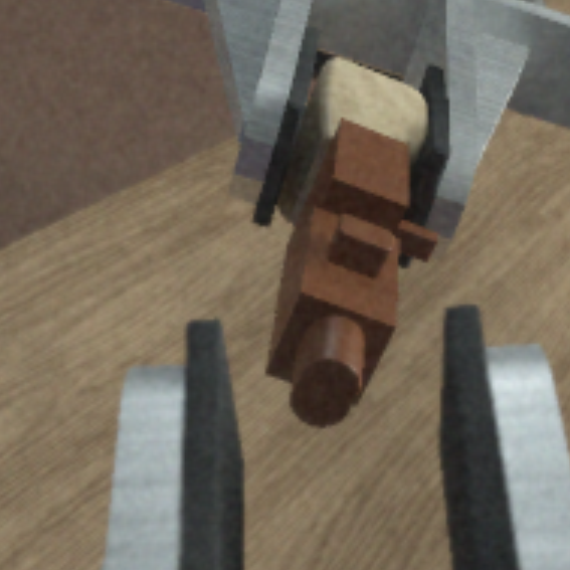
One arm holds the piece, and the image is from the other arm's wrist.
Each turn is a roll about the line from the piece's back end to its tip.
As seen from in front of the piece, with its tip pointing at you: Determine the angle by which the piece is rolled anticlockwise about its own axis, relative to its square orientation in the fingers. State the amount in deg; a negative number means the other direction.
-4.9
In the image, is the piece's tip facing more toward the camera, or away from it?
Toward
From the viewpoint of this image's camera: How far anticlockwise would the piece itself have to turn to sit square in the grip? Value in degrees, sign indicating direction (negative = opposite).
4.9
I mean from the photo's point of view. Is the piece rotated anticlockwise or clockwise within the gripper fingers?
Clockwise
